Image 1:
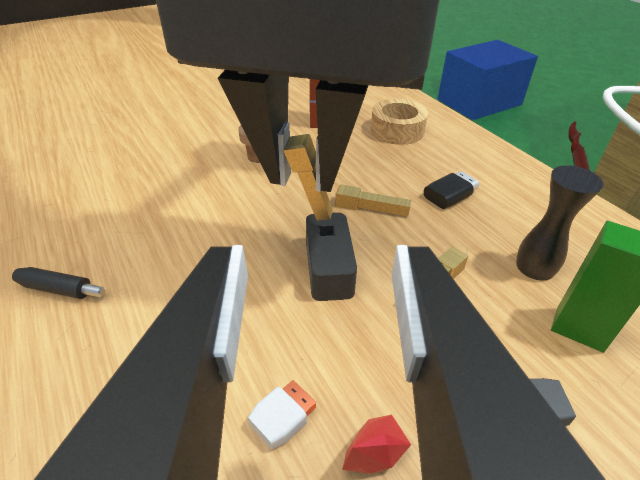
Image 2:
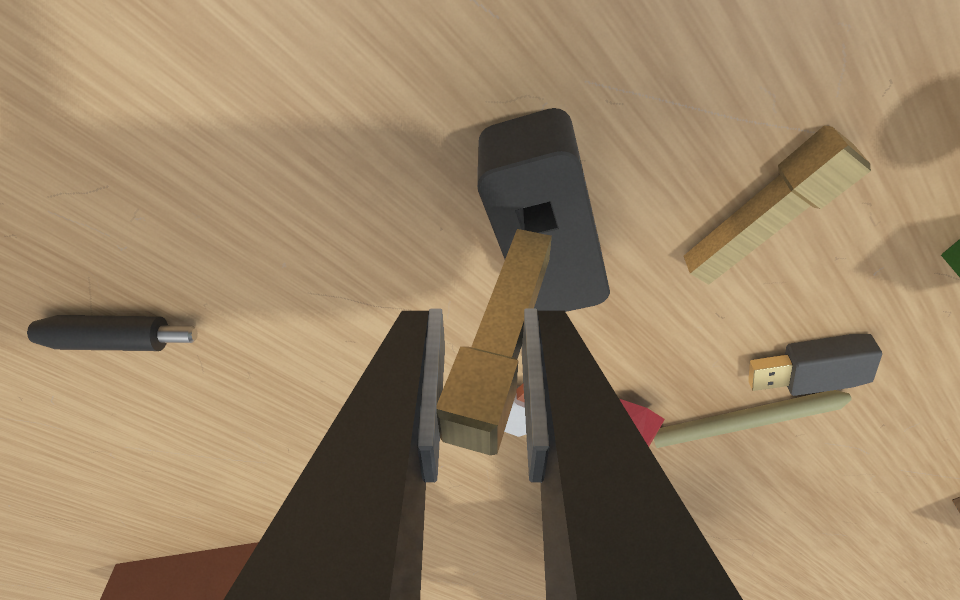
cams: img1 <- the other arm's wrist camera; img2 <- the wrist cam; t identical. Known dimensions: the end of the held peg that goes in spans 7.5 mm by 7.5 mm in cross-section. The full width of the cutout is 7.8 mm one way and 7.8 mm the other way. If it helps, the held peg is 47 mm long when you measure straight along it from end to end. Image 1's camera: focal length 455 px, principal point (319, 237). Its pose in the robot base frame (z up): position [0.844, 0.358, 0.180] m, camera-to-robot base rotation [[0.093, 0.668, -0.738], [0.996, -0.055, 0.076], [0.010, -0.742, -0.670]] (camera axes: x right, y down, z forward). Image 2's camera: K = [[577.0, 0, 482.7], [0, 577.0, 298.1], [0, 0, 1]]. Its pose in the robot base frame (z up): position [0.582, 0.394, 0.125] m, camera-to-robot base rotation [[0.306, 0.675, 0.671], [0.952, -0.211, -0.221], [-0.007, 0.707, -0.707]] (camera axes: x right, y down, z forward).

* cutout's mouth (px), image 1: (326, 230)
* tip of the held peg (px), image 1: (324, 215)
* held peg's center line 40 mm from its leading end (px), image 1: (300, 152)
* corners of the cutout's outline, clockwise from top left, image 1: (319, 226), (333, 225), (334, 234), (320, 235)
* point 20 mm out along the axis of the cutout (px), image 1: (327, 200)
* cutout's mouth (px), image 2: (537, 219)
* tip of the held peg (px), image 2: (533, 245)
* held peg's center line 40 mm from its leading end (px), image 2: (477, 403)
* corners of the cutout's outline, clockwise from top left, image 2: (516, 210), (550, 202), (557, 228), (525, 236)
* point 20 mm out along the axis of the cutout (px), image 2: (543, 279)
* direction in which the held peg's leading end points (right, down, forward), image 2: [0.29, -0.74, 0.61]
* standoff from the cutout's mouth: 9.9 mm
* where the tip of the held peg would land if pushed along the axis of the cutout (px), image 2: (531, 217)
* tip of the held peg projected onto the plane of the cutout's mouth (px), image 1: (324, 229)
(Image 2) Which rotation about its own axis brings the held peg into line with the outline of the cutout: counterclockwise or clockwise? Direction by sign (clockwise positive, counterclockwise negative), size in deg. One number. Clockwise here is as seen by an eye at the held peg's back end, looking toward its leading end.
-17.8
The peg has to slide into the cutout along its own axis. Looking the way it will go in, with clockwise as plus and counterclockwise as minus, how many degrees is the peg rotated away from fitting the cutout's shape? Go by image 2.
+17.8°
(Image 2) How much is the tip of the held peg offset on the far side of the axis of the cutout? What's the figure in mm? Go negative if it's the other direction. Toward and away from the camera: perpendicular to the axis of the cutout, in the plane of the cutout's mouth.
-0.9
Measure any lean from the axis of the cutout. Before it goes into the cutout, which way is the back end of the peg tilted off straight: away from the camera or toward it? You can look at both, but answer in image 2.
The back end is tilted 2.9° away from the camera.
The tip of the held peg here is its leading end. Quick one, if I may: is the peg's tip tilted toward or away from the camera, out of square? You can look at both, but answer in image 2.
Toward
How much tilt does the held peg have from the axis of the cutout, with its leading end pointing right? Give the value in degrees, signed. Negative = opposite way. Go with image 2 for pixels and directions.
17.2
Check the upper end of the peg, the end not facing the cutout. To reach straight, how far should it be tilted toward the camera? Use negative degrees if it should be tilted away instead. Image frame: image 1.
-1.9°
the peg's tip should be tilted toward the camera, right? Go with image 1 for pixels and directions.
yes
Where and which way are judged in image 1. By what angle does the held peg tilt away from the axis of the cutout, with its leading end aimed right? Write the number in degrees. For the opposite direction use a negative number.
17.3
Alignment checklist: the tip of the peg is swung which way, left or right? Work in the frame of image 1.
right
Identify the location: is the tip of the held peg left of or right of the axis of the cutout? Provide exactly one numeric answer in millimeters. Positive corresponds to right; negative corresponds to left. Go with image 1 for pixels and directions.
-1.3
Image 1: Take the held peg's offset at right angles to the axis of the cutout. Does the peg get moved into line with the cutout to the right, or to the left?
right
